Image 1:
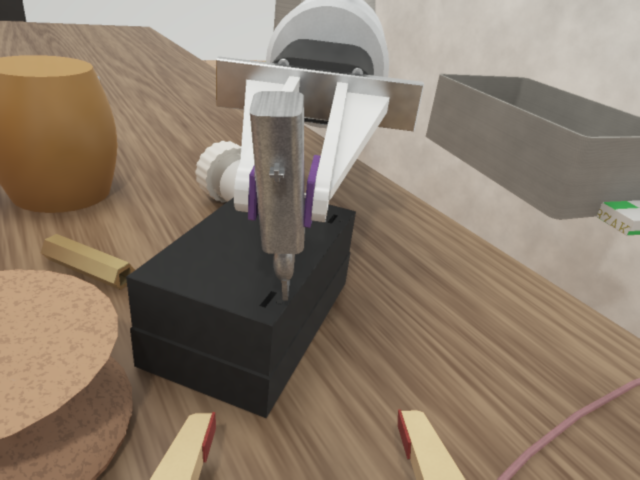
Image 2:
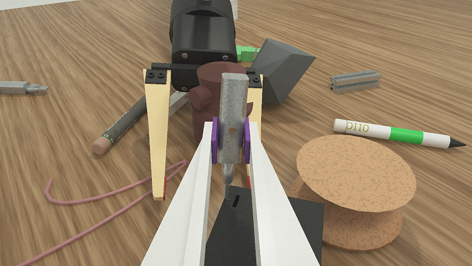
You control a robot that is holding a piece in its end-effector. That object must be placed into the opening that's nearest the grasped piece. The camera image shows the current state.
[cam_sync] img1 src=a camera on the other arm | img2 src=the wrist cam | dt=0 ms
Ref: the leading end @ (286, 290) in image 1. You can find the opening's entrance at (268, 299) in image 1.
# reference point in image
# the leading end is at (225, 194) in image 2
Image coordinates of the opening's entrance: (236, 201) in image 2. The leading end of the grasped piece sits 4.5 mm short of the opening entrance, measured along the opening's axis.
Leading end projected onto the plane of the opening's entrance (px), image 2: (225, 200)
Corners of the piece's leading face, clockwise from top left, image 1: (284, 281), (289, 281), (287, 300), (282, 300)
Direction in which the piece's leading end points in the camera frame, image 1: [-0.01, 0.74, 0.67]
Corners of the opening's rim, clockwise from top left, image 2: (236, 194), (240, 195), (235, 207), (231, 206)
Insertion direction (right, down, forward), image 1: [-0.11, 0.86, 0.50]
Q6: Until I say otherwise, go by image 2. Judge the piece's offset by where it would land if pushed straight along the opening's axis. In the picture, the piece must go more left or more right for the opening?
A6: More right
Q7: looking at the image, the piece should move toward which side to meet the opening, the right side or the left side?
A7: the right side
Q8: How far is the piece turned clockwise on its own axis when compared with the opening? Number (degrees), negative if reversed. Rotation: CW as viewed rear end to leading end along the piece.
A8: -20
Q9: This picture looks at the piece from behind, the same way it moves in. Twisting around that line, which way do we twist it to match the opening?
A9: Clockwise.
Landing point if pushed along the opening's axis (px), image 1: (285, 302)
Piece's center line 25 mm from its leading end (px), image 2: (229, 152)
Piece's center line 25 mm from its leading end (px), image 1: (283, 231)
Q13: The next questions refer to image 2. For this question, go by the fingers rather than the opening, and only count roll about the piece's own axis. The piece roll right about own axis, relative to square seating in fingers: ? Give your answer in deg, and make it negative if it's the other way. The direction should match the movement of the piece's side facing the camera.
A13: 5
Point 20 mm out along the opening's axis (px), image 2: (236, 173)
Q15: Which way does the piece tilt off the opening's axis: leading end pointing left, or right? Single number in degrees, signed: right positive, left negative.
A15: -4
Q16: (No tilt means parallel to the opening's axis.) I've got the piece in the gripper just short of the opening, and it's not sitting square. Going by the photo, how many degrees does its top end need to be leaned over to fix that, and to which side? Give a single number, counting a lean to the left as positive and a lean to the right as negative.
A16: 4°
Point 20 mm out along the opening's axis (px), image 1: (272, 246)
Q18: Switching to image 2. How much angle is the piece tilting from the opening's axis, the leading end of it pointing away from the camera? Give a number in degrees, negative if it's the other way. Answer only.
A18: -12
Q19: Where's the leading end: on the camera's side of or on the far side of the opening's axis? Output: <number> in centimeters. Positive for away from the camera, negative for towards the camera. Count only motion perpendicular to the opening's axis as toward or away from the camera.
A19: 0.0
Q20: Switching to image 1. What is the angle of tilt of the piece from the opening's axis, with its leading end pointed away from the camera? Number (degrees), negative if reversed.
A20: 12
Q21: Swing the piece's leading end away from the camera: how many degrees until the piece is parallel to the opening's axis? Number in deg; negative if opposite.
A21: -12
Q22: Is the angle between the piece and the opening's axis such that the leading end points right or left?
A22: Right
